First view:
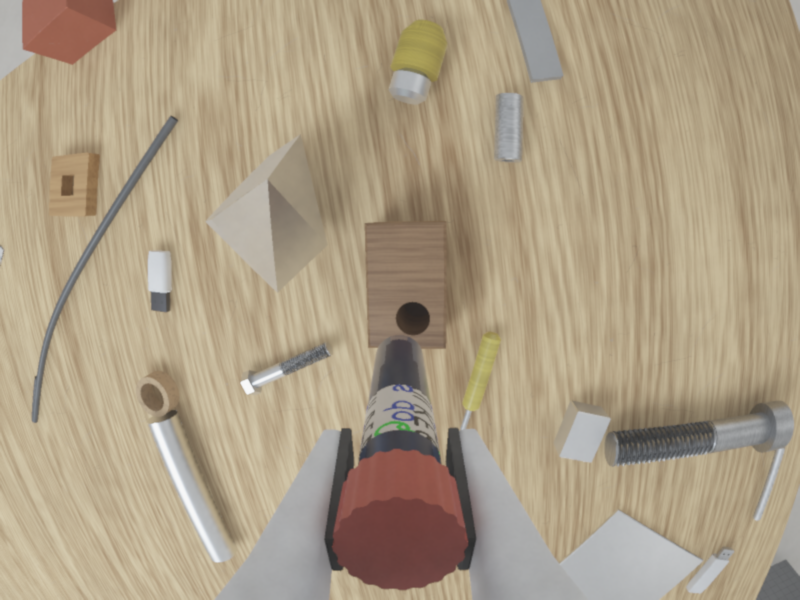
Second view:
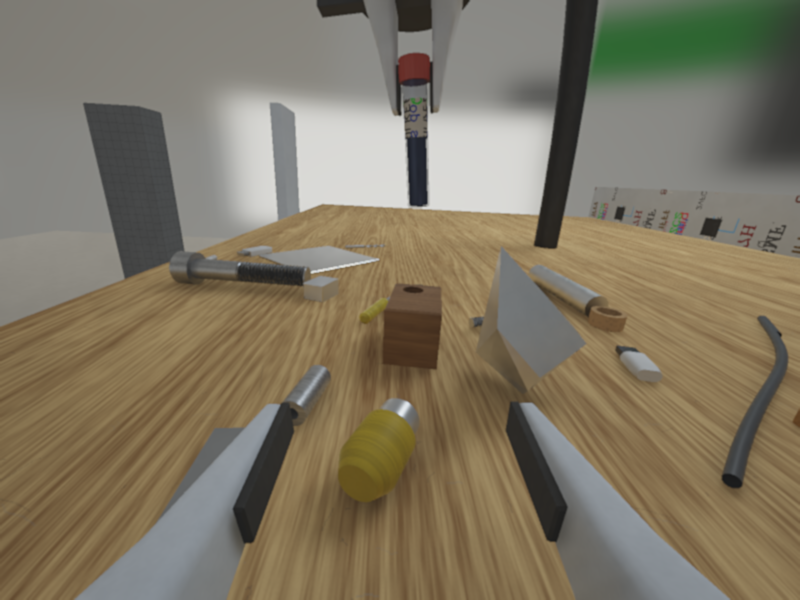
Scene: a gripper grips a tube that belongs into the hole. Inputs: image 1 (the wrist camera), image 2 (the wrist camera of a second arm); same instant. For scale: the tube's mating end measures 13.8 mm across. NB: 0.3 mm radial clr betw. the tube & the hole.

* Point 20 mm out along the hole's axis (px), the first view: (408, 331)
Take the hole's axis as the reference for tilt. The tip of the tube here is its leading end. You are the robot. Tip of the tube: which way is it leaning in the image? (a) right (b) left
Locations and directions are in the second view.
a
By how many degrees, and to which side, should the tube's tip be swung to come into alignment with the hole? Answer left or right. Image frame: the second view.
6 degrees, left
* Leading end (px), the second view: (418, 206)
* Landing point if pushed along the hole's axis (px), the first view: (413, 314)
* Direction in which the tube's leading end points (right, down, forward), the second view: [0.05, 0.94, 0.33]
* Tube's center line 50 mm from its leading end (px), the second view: (415, 116)
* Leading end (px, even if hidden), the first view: (399, 356)
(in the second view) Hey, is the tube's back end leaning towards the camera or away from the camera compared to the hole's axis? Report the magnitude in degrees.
0°
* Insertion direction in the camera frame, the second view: [-0.05, 0.94, 0.34]
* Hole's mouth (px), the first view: (412, 318)
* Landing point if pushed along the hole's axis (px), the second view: (412, 290)
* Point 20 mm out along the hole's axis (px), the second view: (415, 261)
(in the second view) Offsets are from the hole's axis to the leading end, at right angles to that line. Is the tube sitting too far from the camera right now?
No
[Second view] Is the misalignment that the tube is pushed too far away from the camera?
No
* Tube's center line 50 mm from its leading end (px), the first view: (399, 442)
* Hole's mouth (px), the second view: (413, 289)
